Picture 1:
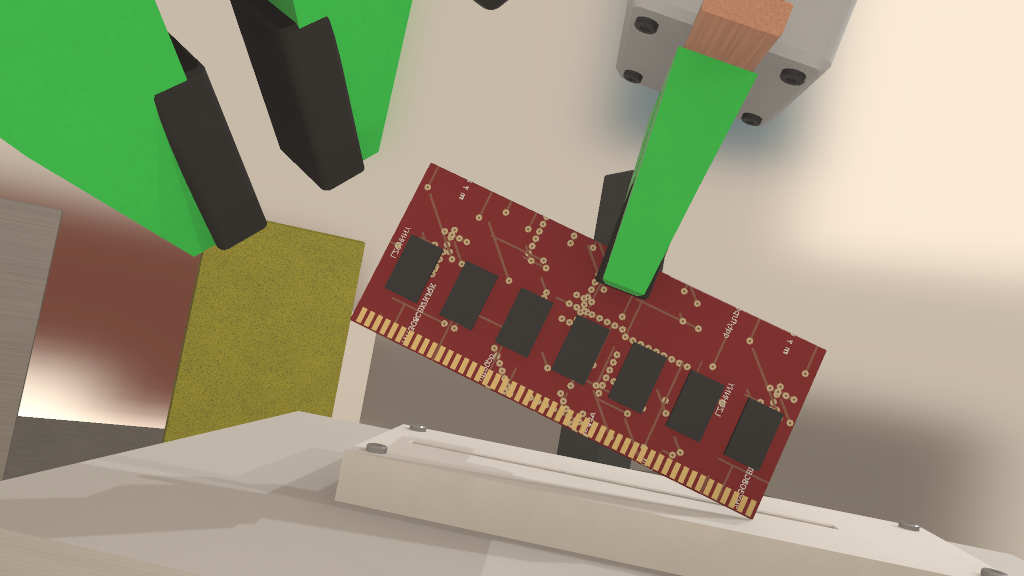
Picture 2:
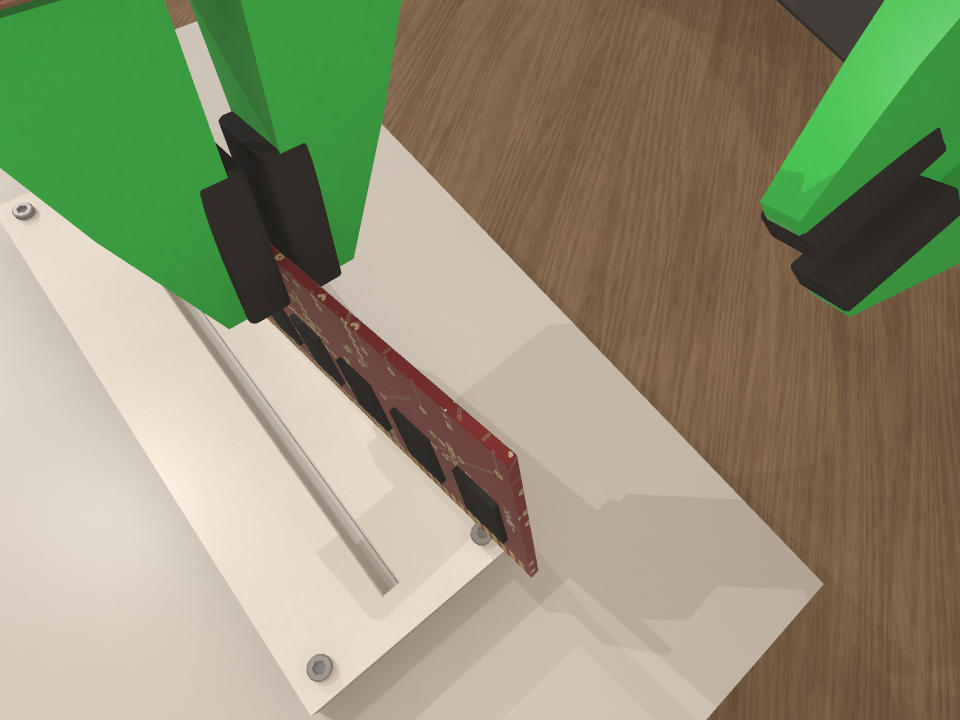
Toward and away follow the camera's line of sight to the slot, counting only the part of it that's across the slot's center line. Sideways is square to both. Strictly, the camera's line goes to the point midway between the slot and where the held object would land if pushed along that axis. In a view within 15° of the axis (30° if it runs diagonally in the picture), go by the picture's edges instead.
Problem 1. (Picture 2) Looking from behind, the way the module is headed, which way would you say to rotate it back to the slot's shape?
Clockwise.
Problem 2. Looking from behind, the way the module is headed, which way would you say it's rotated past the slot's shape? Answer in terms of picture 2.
Counterclockwise.
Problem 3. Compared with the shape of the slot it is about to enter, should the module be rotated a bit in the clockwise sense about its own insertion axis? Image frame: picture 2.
Yes
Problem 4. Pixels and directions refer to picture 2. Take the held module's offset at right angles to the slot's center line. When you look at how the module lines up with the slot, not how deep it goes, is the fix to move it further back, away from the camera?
Yes
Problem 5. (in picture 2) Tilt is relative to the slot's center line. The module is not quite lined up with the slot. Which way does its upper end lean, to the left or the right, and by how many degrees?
To the left, 8°
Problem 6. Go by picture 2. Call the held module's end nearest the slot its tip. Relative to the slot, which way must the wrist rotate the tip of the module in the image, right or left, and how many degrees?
Left, 8 degrees
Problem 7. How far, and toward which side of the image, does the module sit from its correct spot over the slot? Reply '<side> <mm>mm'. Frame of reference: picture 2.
right 18.4mm
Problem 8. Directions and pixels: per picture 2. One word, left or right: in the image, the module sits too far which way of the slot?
right
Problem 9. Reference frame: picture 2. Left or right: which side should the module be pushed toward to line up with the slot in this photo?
left
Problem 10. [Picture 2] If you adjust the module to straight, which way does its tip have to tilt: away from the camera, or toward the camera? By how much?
Away from the camera, 14 degrees
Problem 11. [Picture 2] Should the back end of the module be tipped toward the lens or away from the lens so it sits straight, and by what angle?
Toward the lens, 14°
